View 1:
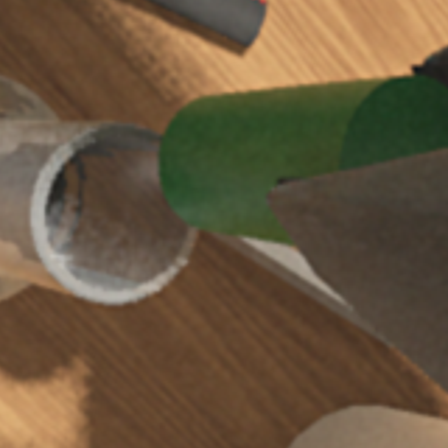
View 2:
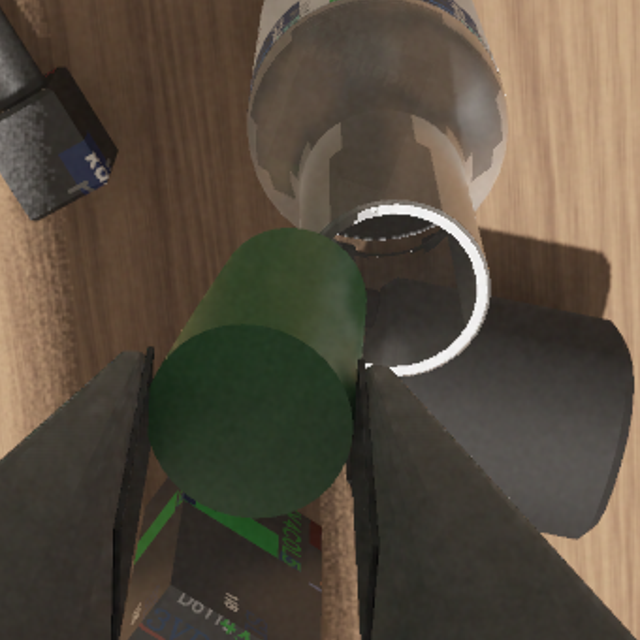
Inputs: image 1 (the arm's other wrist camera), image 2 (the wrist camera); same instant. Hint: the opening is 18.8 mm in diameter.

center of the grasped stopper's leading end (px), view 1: [217, 162]
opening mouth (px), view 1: [120, 213]
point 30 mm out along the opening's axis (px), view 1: [237, 231]
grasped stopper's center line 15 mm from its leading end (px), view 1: [292, 165]
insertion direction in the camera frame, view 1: [-0.56, -0.02, 0.83]
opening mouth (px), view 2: [393, 291]
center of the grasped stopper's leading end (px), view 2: [291, 299]
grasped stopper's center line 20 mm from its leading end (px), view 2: [268, 363]
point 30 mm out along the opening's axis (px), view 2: [405, 408]
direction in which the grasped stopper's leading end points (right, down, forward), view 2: [0.19, -0.28, 0.94]
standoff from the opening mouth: 6.2 mm
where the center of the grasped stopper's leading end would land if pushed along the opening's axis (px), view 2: [292, 278]
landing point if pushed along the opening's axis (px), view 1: [194, 161]

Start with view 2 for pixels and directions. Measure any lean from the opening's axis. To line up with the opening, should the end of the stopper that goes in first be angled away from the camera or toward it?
toward

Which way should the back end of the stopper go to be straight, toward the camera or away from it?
Away from the camera, by 3.9°.

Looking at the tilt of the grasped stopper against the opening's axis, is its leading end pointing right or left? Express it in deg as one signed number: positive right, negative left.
5.4

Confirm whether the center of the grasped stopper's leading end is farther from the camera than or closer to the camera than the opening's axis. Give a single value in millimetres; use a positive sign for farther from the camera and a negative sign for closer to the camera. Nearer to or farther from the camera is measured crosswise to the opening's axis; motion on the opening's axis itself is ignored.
-1.9

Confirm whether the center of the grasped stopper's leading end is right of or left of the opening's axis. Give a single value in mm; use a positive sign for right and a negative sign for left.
-11.4

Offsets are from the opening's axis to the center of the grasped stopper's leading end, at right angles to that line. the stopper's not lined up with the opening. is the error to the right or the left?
to the left
